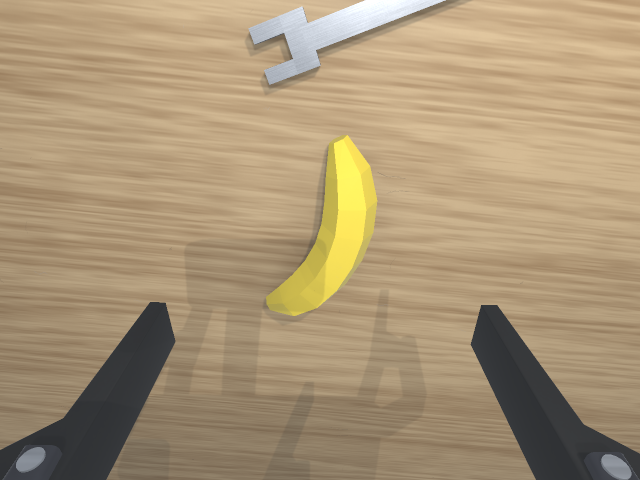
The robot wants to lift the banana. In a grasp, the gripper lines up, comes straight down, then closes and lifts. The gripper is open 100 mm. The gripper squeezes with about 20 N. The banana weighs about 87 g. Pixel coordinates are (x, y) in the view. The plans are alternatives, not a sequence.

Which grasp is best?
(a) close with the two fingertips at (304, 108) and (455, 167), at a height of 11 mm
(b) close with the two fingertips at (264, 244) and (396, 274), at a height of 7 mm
(b)

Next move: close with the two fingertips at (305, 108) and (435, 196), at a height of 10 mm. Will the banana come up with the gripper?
No

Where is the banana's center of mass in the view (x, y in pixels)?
(329, 247)

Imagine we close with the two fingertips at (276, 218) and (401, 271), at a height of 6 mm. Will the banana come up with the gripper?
Yes

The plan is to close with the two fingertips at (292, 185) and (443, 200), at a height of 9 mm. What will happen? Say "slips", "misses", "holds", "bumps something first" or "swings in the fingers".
holds

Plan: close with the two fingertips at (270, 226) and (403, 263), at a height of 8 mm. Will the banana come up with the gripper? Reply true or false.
true

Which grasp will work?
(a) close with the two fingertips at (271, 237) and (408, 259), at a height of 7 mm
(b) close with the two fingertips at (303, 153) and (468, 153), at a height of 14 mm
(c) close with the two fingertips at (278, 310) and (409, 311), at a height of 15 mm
(a)

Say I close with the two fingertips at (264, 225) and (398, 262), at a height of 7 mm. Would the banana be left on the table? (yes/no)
no
